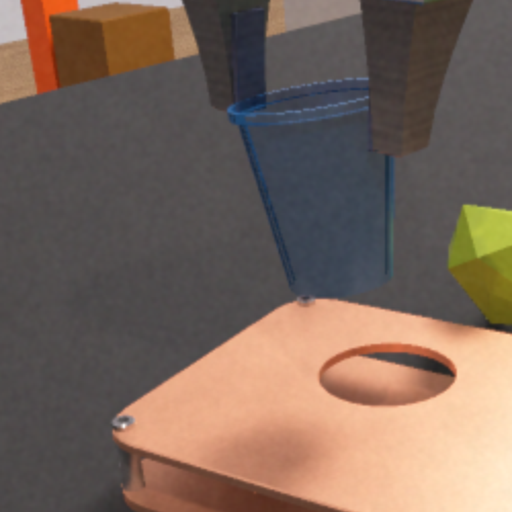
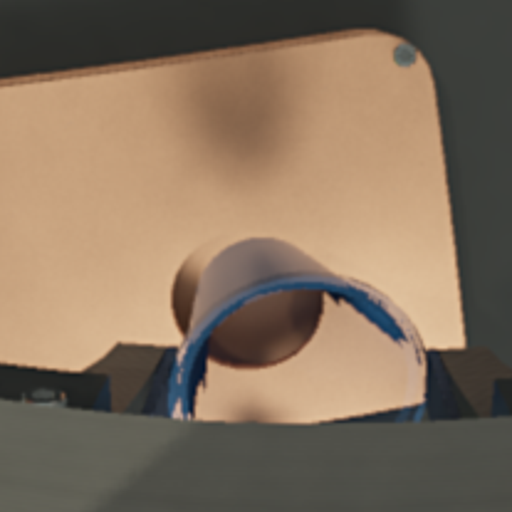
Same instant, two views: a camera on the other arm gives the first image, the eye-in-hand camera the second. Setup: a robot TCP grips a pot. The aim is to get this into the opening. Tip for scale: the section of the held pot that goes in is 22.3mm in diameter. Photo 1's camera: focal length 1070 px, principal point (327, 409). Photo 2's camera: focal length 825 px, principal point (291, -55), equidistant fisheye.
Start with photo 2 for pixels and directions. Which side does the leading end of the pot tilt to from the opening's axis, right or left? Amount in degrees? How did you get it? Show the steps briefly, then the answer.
Leading end at (260, 296)
30 mm back along its center line: (290, 368)
If it were straight, that would be at (263, 370)
The difference has a component of 26.9 px right
At about 7.12 px/mm, that's 26.9 / 7.12 = 3.8 mm
Its rear end leans asin(3.8 / 30) = 7° that way, so its leading end points left
Answer: 7° left

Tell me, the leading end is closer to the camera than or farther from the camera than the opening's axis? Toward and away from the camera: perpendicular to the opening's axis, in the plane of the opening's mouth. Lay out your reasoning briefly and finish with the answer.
Photo 2: leading end at (260, 296), opening at (247, 302)
Photo 1: leading end at (341, 280), opening at (387, 373)
Let g be the gap along the axis, d the offset away from photo 2's camera, and s the offset to the right in photo 2
s ≈ 2.5 mm
In photo 2 it looks -1.2 mm out along the axis: 0.37 g + 0.93 d - 0.02 s = -1.2
In photo 1 it looks 20.1 mm out along the axis: 0.89 g + 0.36 d + 0.28 s = 20.1
Solving: g = 26.6 mm, d = -11.8 mm
Answer: Closer
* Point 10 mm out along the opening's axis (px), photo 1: (386, 334)
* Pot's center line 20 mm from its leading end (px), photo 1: (327, 188)
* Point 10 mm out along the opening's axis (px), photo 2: (247, 321)
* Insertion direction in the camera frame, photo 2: [-0.05, 0.05, 1.00]
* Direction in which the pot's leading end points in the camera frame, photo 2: [-0.18, 0.06, 0.98]
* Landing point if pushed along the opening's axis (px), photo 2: (258, 249)
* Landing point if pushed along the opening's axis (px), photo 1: (347, 390)
